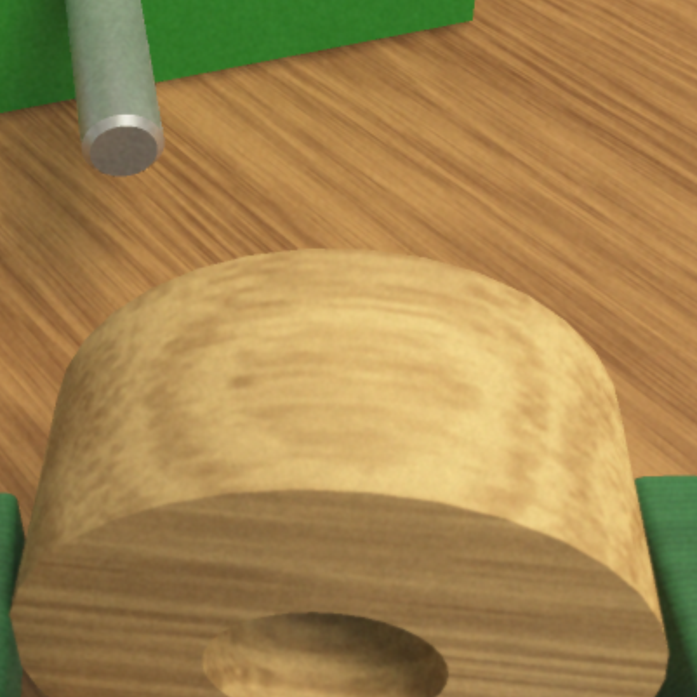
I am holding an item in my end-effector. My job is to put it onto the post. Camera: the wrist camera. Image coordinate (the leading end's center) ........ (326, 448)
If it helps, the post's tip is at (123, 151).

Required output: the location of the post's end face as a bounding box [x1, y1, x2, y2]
[89, 126, 157, 176]

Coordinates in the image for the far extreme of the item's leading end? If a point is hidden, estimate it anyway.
(333, 586)

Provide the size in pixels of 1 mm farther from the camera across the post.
6.4

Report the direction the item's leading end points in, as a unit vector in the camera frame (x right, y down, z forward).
[0.11, -0.76, 0.64]

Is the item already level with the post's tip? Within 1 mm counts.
no

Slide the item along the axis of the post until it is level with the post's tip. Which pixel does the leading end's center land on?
(246, 106)

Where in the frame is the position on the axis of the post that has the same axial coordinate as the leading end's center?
(171, 492)

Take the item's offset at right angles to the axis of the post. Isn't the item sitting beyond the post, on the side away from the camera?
No

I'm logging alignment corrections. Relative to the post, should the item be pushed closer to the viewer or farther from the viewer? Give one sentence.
It should be pushed farther from the viewer.

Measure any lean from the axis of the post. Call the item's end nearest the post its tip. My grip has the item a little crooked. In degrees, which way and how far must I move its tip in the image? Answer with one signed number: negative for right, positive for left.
12°

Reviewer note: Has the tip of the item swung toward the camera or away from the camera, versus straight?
The tip has swung 8° away from the camera.

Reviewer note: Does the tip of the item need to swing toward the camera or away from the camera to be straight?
The tip needs to swing 8° toward the camera.
